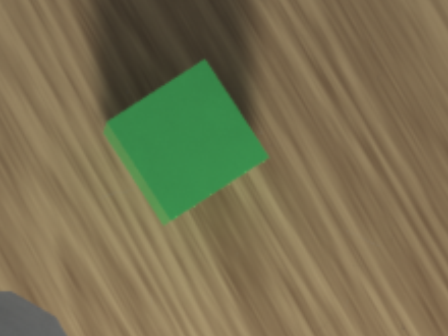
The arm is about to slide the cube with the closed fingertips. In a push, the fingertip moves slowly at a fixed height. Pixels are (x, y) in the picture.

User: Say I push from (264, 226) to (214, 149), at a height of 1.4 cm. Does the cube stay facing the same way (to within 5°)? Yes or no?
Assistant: No
